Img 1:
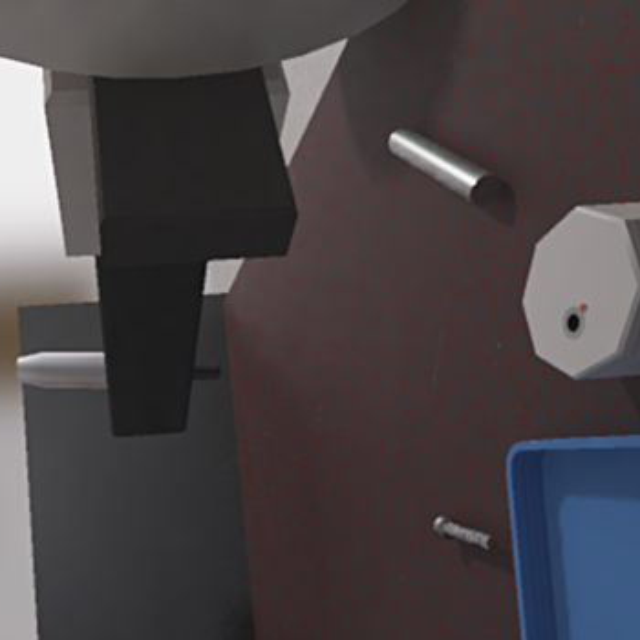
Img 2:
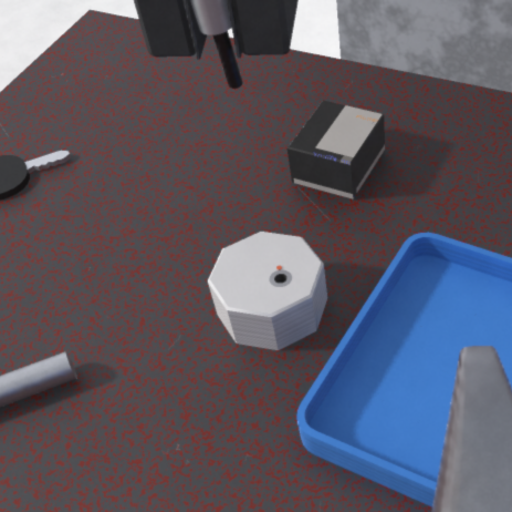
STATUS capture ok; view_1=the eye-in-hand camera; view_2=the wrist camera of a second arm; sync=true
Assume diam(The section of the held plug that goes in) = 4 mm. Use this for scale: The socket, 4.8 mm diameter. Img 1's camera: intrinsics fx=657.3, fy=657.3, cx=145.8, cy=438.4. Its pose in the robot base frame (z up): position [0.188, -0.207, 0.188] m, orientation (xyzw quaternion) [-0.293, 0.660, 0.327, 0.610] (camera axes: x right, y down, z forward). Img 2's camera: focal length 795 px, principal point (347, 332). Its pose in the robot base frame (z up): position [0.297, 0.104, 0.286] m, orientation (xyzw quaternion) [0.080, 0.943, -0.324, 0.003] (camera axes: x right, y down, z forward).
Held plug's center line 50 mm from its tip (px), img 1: (29, 369)
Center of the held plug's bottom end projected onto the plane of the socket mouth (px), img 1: (550, 347)
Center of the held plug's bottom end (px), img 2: (236, 85)
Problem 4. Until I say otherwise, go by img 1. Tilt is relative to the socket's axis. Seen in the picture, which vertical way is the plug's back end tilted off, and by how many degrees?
Up, 5°
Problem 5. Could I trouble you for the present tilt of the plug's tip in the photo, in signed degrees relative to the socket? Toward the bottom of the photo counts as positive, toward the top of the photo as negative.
+5°
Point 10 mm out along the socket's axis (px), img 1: (535, 325)
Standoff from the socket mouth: 89.7 mm
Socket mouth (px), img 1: (573, 322)
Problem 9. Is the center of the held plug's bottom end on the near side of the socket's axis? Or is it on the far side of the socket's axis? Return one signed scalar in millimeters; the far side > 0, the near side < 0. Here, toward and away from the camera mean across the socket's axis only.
+8.9
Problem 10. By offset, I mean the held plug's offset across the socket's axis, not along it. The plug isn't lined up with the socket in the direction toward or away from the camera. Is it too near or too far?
Too far
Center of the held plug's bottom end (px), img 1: (219, 371)
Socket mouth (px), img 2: (280, 278)
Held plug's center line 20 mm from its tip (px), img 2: (215, 17)
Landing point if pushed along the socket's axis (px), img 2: (278, 301)
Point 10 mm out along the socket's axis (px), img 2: (277, 259)
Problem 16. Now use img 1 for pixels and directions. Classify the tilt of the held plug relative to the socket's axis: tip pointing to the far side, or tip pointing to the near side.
Near side
